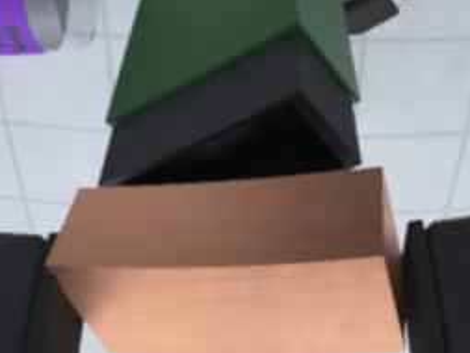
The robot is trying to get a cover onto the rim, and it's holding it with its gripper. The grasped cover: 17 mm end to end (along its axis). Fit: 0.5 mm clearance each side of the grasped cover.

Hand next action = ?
Tilt the cover's rear end 7 deg to the right and 2 deg toward the viewer, pivoting on its leading end. Turn it 19 deg anticlockwise, as seen from its rear end. Move the cover 3.3 mm to the left. Then slide it straight on.
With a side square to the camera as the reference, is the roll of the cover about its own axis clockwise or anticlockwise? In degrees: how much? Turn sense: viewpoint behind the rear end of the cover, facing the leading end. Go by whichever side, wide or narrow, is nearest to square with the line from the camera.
21 deg anticlockwise
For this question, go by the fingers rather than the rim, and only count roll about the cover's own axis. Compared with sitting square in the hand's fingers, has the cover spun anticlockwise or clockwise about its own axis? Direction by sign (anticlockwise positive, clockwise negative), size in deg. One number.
10
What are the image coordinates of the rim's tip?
(226, 179)
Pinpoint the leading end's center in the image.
(243, 233)
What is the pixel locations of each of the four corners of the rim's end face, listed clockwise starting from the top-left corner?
(96, 186), (301, 90), (362, 164), (165, 248)
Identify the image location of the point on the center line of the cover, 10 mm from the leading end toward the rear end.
(234, 282)
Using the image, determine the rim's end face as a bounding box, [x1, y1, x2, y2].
[96, 90, 362, 248]
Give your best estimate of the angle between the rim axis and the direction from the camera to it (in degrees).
45
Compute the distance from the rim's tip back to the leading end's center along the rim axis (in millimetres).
12.6
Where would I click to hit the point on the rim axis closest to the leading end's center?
(223, 232)
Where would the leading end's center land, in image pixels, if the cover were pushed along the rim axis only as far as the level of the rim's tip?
(245, 180)
